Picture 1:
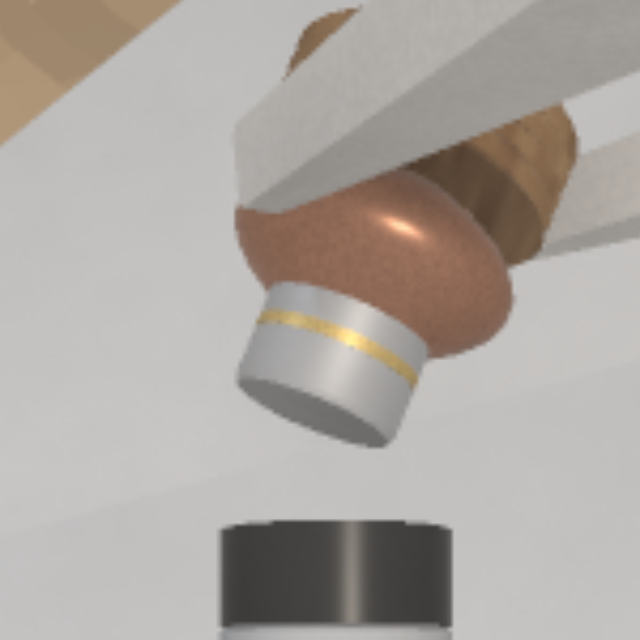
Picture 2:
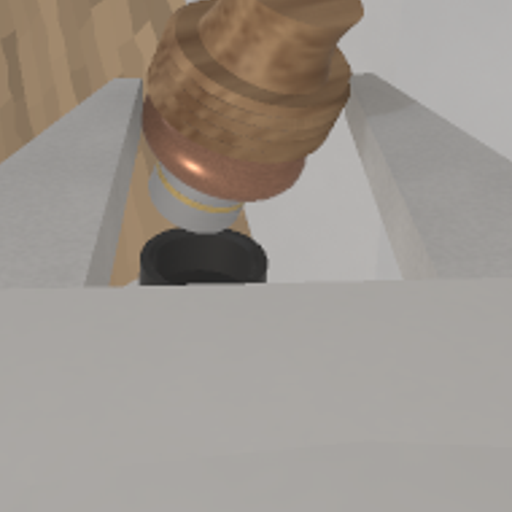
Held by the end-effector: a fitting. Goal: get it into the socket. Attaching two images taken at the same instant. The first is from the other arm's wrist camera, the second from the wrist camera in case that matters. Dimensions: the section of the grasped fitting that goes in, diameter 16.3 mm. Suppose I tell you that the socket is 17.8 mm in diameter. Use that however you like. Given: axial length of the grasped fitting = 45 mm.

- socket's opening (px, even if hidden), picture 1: [335, 531]
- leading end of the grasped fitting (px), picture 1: [312, 413]
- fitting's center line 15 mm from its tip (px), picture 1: [370, 269]
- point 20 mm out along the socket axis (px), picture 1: [335, 323]
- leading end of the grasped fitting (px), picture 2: [192, 199]
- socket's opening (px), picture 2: [204, 257]
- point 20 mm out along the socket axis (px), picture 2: [210, 154]
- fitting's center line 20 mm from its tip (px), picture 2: [234, 111]
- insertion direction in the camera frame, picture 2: [-0.07, 0.93, 0.36]
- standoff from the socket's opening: 11.1 mm
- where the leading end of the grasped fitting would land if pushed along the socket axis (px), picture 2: [189, 255]
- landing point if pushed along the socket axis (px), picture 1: [312, 530]
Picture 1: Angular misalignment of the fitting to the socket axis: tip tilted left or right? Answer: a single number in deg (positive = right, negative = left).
-22
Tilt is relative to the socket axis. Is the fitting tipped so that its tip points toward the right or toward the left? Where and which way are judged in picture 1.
Its tip points toward the left.
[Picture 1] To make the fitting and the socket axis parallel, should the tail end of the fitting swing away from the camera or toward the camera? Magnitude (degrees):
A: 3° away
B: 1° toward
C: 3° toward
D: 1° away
C
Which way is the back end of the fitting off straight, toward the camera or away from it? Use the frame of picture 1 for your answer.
Away from the camera, by 3°.
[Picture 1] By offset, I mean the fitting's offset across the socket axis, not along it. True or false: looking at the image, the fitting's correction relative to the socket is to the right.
True
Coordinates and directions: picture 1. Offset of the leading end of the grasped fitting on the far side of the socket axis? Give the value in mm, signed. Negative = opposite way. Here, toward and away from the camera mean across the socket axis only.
-1.3
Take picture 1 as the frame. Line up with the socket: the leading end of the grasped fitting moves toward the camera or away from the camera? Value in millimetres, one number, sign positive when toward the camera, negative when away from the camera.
-1.3
